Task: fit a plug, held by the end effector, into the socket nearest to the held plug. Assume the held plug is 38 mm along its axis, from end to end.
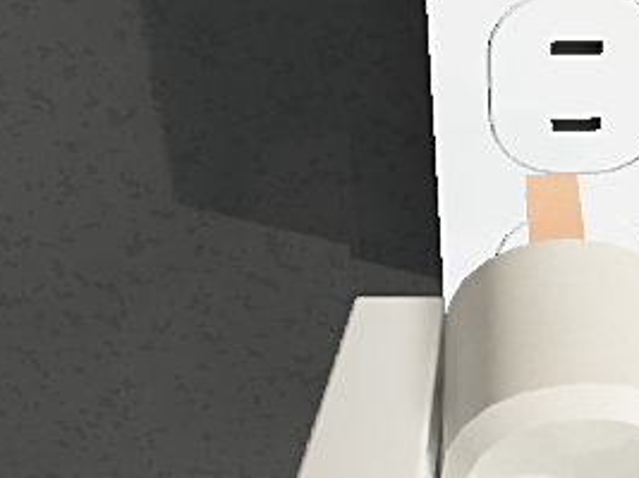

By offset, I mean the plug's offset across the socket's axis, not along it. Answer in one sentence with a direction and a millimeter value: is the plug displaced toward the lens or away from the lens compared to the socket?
It is displaced 4.0 mm away from the lens.
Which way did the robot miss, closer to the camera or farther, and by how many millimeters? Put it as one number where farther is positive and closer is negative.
+4.0 mm
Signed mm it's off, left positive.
3.9 mm
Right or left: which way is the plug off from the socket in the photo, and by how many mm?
Left, 3.9 mm
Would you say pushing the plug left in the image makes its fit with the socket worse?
Yes
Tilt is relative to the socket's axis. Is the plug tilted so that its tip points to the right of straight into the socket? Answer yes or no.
no
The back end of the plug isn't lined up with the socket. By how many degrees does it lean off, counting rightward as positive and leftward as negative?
+3°
